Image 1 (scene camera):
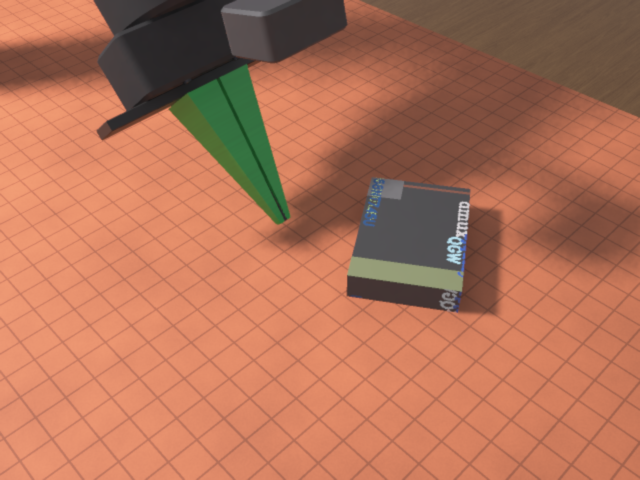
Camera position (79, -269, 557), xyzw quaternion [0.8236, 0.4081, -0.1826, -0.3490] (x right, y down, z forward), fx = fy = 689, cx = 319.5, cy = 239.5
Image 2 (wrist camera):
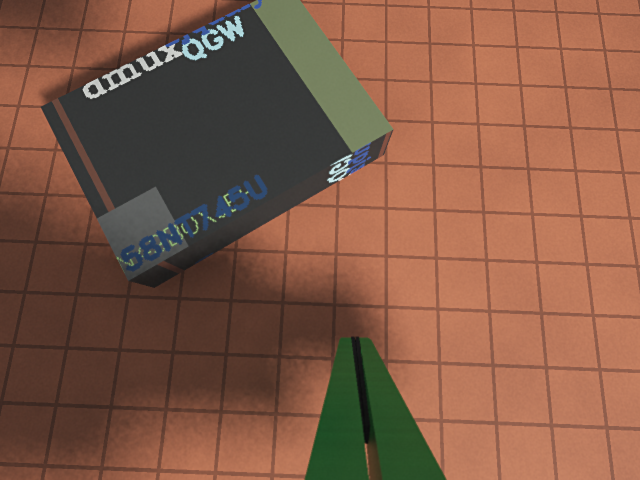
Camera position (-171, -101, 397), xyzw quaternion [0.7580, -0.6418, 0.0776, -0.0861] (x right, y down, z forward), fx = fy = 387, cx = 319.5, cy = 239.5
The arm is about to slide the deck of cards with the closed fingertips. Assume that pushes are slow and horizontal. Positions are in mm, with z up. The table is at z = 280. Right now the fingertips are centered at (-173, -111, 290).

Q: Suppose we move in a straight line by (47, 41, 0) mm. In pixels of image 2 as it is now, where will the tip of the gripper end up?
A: (240, 159)

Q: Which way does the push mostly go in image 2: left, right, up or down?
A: up

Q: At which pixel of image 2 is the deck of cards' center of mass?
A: (223, 132)

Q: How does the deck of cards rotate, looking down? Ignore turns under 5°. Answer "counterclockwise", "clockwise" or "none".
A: none

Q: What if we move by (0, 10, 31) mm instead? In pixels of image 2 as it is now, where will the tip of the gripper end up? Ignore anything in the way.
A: (319, 340)
